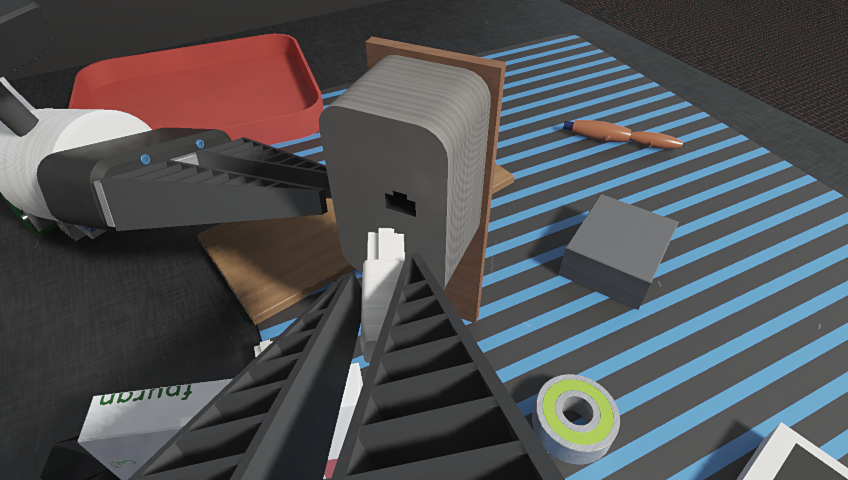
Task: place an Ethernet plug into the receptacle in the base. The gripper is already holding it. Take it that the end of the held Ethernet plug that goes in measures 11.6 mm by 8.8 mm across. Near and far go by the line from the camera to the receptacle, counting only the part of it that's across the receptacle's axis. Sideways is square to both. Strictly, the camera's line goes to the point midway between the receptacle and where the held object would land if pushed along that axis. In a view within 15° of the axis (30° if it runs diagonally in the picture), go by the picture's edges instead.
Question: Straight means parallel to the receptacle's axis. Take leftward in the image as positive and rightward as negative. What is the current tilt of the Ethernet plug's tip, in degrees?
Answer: 25°

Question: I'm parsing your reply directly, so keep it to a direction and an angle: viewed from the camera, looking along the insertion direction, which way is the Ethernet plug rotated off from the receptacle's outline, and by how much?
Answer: clockwise 8°

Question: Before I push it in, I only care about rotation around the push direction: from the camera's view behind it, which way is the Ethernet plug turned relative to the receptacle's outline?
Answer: Clockwise

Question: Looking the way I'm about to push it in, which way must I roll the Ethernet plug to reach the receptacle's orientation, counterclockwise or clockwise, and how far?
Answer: Counterclockwise, 8°.

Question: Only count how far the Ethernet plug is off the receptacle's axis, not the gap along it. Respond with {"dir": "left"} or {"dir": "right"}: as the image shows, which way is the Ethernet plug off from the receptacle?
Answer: {"dir": "right"}

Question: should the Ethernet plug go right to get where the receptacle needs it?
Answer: no

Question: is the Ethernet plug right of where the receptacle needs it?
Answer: yes
